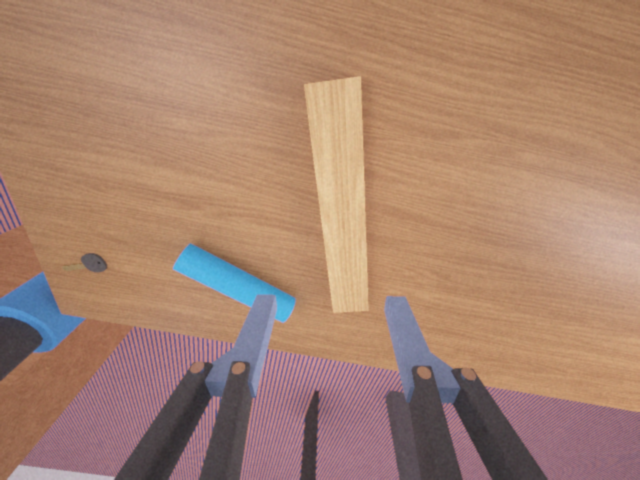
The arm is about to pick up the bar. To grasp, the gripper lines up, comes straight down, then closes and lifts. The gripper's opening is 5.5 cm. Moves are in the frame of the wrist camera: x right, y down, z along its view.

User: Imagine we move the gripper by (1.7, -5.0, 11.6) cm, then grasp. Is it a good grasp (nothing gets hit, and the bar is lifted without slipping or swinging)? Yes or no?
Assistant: Yes

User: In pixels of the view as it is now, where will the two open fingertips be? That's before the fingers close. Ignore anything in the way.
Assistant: (314, 221) and (372, 221)

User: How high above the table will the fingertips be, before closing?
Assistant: 1.3 cm

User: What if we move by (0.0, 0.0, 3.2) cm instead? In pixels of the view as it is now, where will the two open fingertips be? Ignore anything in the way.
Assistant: (284, 290) and (372, 291)

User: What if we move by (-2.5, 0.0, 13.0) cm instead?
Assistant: (273, 271) and (327, 271)
